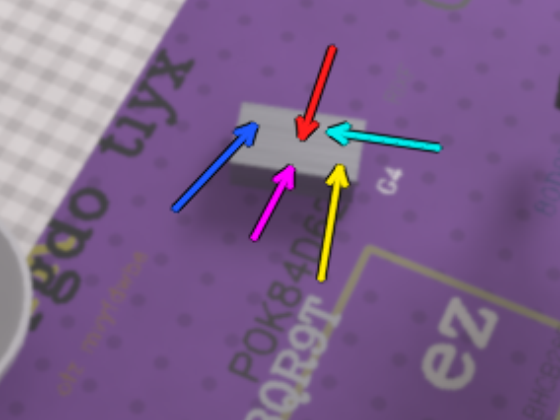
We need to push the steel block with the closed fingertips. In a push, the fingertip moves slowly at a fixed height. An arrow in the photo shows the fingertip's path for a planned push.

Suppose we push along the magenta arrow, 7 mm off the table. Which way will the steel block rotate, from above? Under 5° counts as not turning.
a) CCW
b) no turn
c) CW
b
